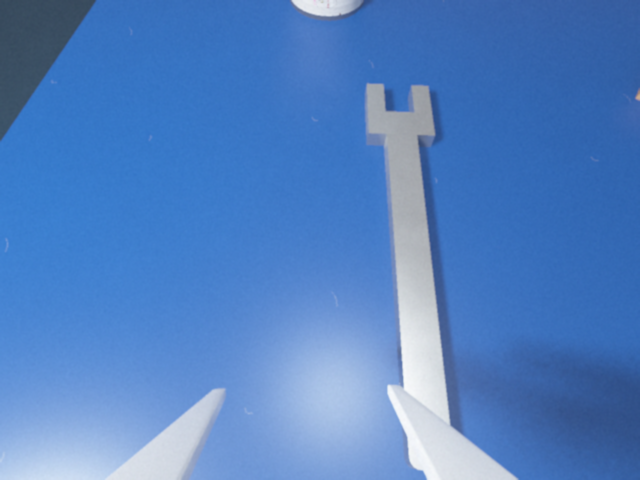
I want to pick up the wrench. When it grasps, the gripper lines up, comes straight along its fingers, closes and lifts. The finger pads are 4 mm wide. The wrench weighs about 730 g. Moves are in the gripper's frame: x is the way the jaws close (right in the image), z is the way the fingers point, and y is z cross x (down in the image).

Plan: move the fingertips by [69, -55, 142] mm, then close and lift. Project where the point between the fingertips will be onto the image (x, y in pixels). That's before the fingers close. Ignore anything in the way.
[407, 224]

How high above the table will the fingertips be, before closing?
5 mm

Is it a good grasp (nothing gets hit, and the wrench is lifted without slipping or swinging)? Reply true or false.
true
